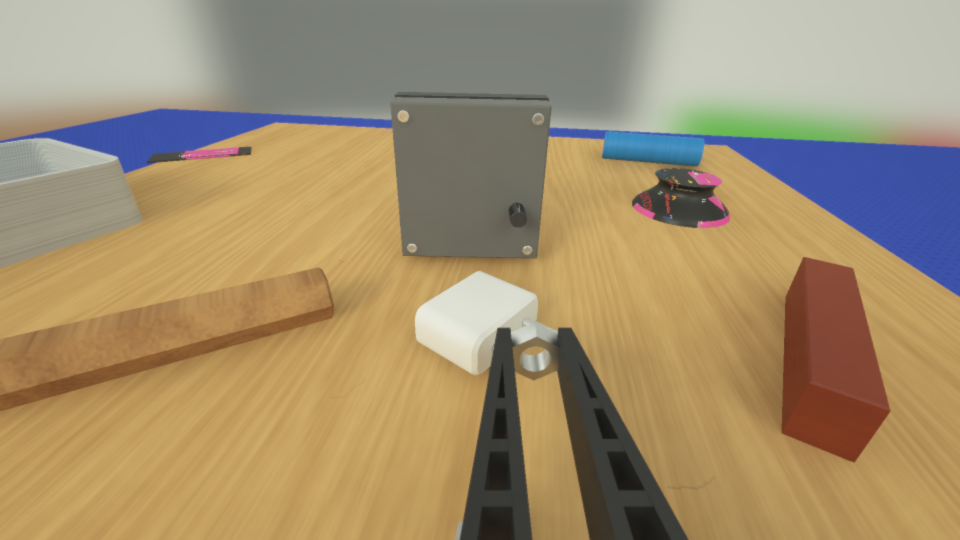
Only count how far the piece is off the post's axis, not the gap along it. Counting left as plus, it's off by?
2.5 mm
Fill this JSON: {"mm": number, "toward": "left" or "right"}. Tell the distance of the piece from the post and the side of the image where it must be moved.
{"mm": 2.5, "toward": "right"}
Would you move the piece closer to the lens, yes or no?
Yes
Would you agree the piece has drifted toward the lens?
No
